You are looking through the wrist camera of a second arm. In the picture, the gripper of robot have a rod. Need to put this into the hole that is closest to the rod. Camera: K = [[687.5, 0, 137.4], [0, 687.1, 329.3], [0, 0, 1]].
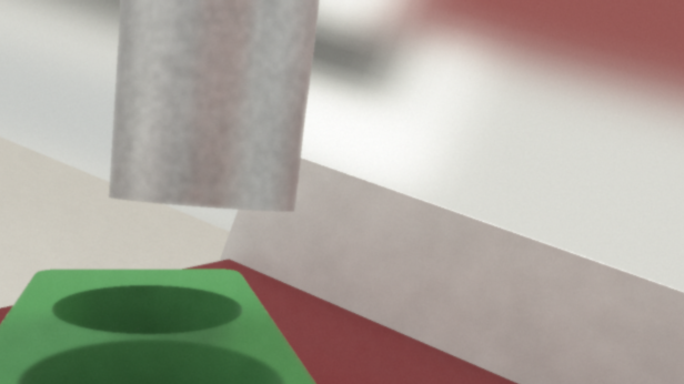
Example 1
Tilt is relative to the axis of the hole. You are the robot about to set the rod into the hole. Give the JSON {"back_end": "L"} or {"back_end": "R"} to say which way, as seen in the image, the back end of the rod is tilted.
{"back_end": "R"}

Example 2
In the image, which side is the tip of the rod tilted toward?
Left

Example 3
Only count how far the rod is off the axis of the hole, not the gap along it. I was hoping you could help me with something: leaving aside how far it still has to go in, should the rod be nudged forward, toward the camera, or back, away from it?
back

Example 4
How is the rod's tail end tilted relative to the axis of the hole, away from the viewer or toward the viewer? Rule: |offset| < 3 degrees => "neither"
away

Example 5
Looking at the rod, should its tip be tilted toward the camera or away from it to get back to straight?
away

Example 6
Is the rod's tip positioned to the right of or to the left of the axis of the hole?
right

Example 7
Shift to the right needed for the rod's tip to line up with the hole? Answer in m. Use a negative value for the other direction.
-0.0088

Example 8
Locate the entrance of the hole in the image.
[147, 306]

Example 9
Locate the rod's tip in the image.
[200, 203]

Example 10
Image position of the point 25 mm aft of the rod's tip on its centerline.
[215, 37]

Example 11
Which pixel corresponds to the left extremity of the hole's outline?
[53, 305]

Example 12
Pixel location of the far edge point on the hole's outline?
[150, 285]

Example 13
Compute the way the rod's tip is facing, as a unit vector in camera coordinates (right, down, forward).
[-0.07, 0.97, 0.22]

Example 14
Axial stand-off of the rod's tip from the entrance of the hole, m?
0.0188 m

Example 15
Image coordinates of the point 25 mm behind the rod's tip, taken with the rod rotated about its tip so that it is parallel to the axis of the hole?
[205, 34]

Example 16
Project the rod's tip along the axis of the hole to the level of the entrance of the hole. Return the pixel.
[197, 316]
